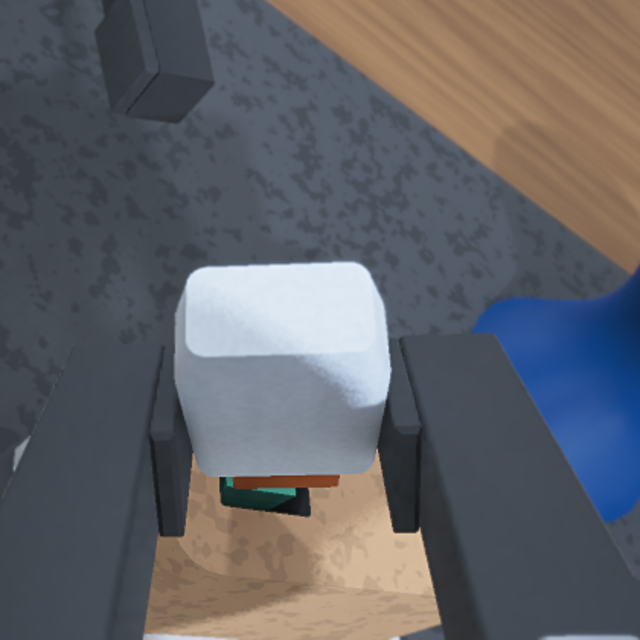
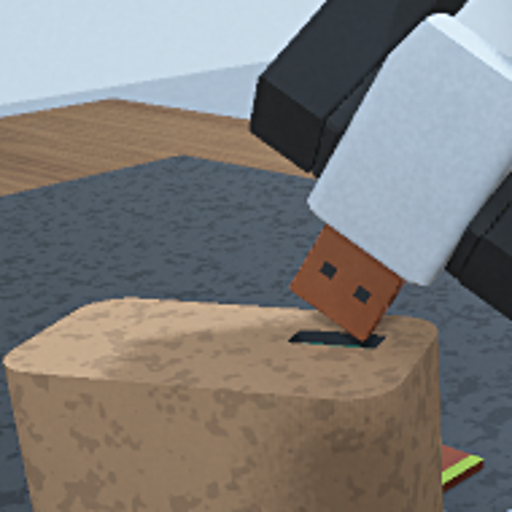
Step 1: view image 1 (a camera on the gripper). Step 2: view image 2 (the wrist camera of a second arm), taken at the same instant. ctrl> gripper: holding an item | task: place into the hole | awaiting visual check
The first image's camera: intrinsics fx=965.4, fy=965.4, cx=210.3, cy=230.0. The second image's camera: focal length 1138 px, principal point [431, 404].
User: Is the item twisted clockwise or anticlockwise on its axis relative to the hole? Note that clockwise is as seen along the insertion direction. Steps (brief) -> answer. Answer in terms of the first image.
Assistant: Across its leading end, its midline runs from [233, 470] to [337, 468]
Matched to the hole, that would run from [233, 473] to [337, 466]
So it's rolled about 2° clockwise
Answer: clockwise
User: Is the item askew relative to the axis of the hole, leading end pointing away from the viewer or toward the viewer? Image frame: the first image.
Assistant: away
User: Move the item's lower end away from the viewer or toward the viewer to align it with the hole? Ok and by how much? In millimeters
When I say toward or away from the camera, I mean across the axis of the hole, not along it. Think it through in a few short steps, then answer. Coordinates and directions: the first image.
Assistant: The first image: leading end at [285, 469], hole at [265, 490]
The second image: leading end at [331, 310], hole at [337, 339]
Let g be the gap along the axis, d the offset away from the first image's camera, and s the offset downward in the first image
s ≈ -0.9 mm
In the first image it looks 3.2 mm out along the axis: 0.6 g + 0.8 d + 0.01 s = 3.2
In the second image it looks 3.7 mm out along the axis: 0.93 g - 0.06 d + 0.35 s = 3.7
Solving: g = 4.4 mm, d = 0.7 mm
Answer: toward, 0.7 mm
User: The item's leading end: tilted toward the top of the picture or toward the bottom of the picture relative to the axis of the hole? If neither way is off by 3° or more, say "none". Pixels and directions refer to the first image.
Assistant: down
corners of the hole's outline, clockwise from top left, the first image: [218, 463], [307, 476], [311, 517], [220, 505]
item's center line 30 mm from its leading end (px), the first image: [281, 356]
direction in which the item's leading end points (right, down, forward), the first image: [0.08, 0.55, 0.83]
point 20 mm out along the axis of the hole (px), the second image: [326, 191]
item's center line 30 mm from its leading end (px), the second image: [448, 119]
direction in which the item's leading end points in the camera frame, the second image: [-0.50, 0.71, 0.49]
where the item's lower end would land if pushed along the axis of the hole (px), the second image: [333, 342]
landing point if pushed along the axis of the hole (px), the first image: [265, 481]
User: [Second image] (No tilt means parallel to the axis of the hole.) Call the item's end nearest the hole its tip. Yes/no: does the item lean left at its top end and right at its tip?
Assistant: no
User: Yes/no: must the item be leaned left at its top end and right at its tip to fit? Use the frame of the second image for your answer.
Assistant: yes
